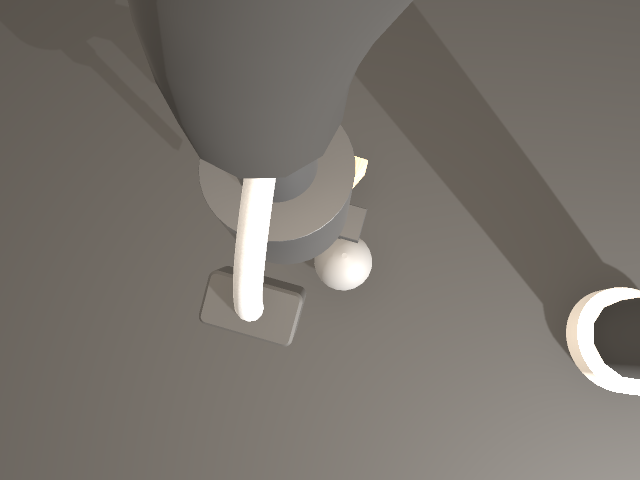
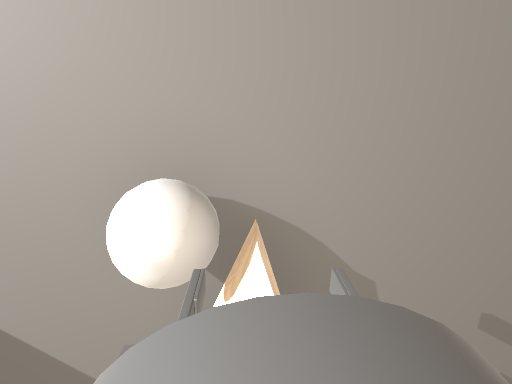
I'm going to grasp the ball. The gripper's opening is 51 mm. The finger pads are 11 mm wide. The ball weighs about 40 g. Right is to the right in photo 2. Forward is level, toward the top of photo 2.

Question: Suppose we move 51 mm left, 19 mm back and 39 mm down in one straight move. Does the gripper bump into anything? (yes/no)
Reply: yes
